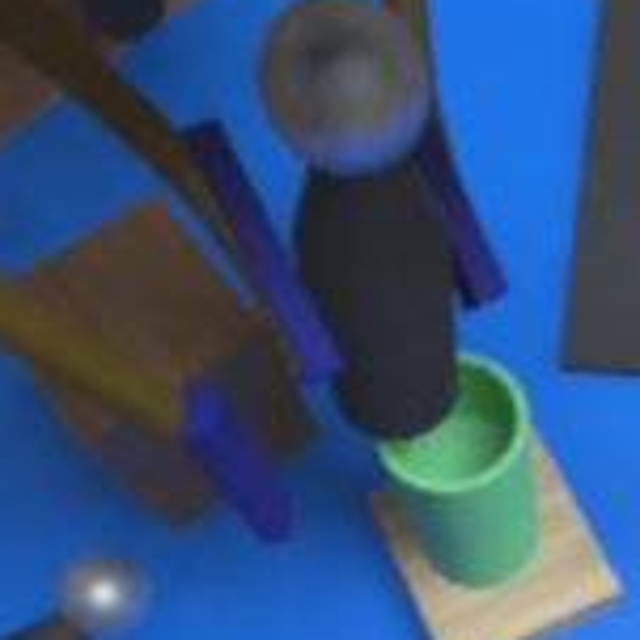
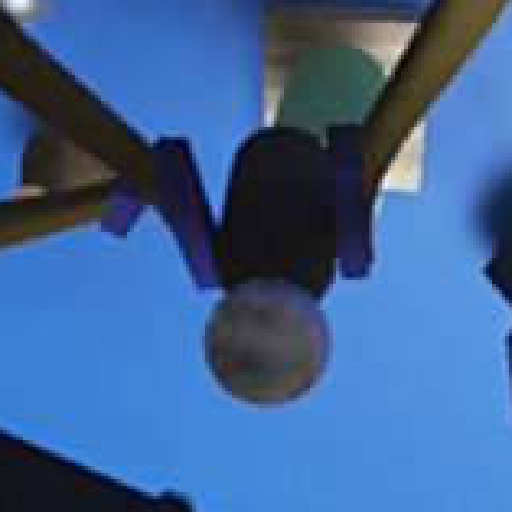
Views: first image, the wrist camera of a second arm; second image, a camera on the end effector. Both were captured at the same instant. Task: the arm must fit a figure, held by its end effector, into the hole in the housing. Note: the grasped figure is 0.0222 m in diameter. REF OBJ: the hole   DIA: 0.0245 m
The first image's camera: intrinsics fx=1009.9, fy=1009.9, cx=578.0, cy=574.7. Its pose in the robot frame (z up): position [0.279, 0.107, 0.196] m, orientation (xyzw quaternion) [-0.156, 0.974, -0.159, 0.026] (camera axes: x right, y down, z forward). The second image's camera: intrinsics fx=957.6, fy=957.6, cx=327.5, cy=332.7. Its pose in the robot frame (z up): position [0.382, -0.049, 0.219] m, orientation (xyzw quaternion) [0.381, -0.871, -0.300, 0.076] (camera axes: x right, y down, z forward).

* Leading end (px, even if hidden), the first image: [396, 388]
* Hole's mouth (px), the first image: [450, 420]
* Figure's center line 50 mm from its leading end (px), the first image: [359, 171]
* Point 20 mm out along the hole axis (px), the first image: [435, 362]
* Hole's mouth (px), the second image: [316, 192]
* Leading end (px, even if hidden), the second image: [282, 174]
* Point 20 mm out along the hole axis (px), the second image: [305, 238]
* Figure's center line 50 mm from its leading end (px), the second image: [271, 297]
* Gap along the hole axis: 0.006 m
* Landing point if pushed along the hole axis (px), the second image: [286, 162]
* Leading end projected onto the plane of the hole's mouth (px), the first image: [402, 404]
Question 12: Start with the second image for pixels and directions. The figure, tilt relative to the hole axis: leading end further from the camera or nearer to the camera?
Further
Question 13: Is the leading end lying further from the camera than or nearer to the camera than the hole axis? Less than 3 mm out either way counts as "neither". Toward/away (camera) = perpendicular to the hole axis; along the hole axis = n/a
Nearer
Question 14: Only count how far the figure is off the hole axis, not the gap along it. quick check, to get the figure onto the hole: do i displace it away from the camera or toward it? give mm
away from the camera, 5 mm
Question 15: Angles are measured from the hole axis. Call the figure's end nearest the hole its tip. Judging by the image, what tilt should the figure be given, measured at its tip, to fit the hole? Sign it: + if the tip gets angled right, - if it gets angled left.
5°
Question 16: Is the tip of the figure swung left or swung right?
It's swung left.
